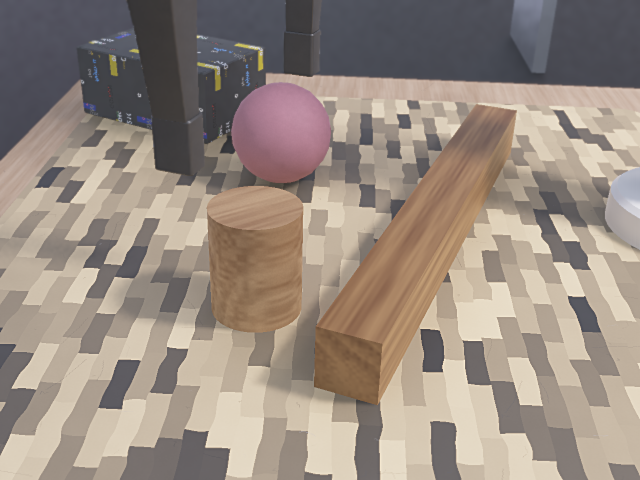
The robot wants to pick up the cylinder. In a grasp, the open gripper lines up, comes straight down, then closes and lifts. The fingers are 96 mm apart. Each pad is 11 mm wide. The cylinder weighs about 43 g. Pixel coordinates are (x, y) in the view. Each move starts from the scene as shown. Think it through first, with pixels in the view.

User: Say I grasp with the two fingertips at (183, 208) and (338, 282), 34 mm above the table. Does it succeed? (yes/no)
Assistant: Way in: clear.
The fingers overlap it by 18 mm from their tips.
Width at the pads: 41 mm
Once gripped, the pads press on it head-on.
Weight: about 43 g
Center of mass: (256, 258), 0 mm horizontally from the middle of where it's gripped
The pads can hold that.
Answer: yes

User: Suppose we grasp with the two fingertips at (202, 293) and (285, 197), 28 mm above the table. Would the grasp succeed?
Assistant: Way in: clear.
The fingers overlap it by 24 mm from their tips.
Width at the pads: 40 mm
Once gripped, the pads press on it about 10° from head-on.
Weight: about 43 g
Center of mass: (256, 258), 8 mm horizontally from the middle of where it's gripped
The pads can hold that.
Answer: Yes

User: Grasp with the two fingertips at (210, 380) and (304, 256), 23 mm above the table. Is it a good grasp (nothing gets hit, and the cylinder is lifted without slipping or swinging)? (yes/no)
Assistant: Way in: a finger hits the cylinder at (293, 197).
Answer: no
